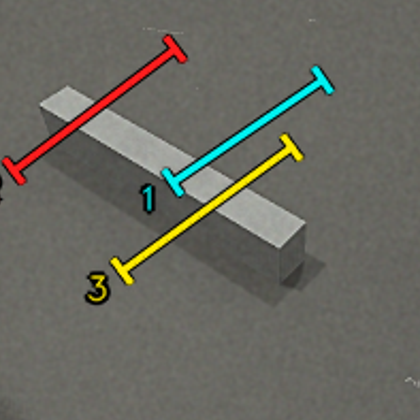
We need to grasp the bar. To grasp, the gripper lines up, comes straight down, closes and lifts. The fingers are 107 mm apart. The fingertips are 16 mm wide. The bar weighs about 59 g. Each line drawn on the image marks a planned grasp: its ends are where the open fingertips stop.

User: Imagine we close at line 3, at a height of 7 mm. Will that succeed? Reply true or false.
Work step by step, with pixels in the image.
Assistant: Open fingertips: (122, 271) and (291, 147)
Way in: clear.
The fingers overlap it by 17 mm from their tips.
Width at the pads: 19 mm
Once gripped, the pads press on it head-on.
Weight: about 59 g
Center of mass: (166, 179), 24 mm horizontally from the middle of where it's gripped
The pads can hold that.
Answer: true
